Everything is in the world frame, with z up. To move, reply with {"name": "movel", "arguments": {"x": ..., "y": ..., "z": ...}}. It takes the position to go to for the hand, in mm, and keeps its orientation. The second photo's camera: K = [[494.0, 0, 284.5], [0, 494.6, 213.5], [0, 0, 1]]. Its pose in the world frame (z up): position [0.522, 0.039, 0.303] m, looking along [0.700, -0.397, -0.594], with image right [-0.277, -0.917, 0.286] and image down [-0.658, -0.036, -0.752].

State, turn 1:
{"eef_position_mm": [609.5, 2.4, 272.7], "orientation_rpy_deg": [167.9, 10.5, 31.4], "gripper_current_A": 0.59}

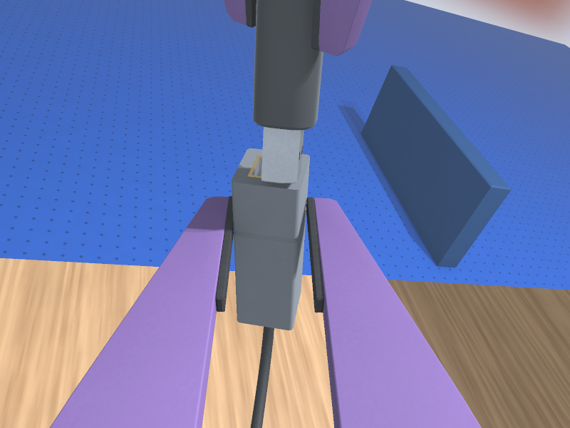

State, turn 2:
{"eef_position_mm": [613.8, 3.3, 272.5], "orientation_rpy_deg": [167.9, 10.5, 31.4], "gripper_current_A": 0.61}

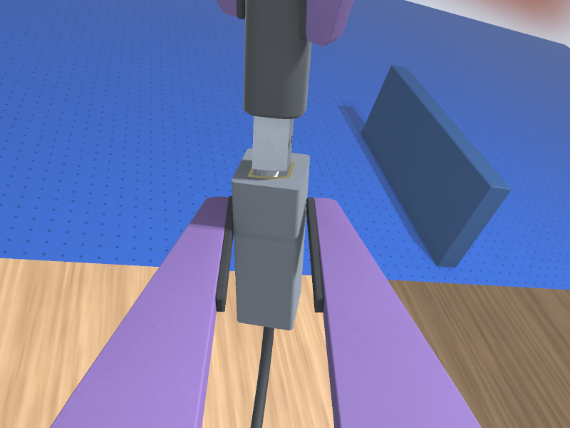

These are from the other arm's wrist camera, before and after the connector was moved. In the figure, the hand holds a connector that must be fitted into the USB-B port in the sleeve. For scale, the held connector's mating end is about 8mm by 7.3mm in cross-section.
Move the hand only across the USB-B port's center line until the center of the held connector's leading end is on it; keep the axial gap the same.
{"name": "movel", "arguments": {"x": 615.1, "y": 2.9, "z": 272.4}}

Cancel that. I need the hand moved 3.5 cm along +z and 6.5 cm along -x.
{"name": "movel", "arguments": {"x": 548.8, "y": 3.3, "z": 307.5}}

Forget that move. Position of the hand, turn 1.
[609.5, 2.4, 272.7]
